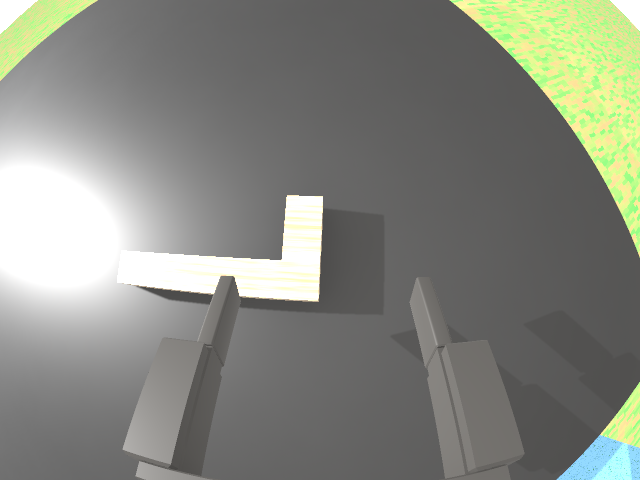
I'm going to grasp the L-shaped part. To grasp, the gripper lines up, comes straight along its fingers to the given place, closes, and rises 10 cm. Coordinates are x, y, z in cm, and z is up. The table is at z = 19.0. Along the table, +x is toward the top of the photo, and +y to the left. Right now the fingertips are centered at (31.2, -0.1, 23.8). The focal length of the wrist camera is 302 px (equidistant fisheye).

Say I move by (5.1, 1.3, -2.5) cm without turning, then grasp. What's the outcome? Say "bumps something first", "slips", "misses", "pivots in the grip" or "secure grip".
secure grip

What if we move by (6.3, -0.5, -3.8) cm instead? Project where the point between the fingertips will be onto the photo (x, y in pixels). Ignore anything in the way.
(332, 190)

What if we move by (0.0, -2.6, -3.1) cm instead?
(373, 294)

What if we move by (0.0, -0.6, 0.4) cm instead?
(340, 290)

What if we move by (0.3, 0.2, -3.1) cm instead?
(322, 289)

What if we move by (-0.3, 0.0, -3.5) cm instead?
(325, 301)

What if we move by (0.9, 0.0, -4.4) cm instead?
(325, 280)

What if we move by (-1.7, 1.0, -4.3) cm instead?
(307, 326)
